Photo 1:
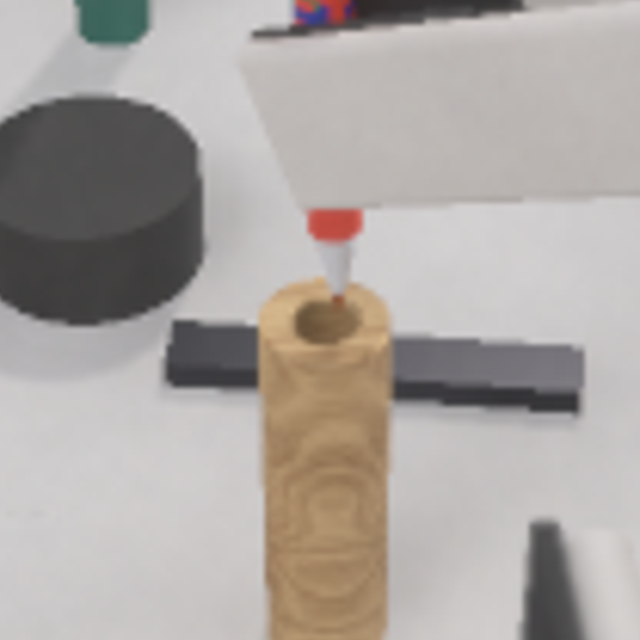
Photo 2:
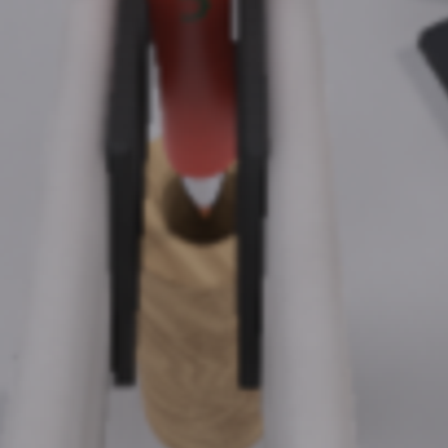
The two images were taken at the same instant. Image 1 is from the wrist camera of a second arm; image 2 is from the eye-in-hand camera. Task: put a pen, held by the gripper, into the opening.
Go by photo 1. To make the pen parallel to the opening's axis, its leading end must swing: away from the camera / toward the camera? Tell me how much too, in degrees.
0°
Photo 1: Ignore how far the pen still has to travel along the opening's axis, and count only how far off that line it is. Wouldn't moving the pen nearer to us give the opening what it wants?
No
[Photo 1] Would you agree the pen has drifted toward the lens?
Yes
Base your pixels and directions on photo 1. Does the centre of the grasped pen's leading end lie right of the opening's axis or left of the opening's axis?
Right
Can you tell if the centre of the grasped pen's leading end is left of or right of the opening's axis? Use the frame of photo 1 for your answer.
Right
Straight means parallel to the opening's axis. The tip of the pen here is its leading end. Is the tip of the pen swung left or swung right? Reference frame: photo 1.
It's swung right.
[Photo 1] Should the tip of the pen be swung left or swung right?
It should be swung left.
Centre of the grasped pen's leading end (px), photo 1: (339, 309)
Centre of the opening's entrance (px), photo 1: (324, 319)
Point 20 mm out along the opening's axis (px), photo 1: (323, 207)
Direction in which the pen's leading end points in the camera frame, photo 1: [0.07, 0.73, 0.68]
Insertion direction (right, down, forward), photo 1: [0.03, 0.72, 0.69]
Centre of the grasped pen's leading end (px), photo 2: (205, 211)
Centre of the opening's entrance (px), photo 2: (204, 201)
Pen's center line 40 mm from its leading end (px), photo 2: (191, 9)
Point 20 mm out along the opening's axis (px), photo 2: (201, 117)
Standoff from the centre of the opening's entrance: 2.8 mm
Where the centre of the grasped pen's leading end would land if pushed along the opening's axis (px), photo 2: (205, 222)
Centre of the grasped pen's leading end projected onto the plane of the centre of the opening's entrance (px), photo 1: (339, 324)
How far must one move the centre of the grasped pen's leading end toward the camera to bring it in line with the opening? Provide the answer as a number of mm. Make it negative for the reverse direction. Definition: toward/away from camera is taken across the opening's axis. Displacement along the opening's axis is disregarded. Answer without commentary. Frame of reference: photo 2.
-2.3
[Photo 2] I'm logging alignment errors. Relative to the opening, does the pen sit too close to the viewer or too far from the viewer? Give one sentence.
It sits too close to the viewer.
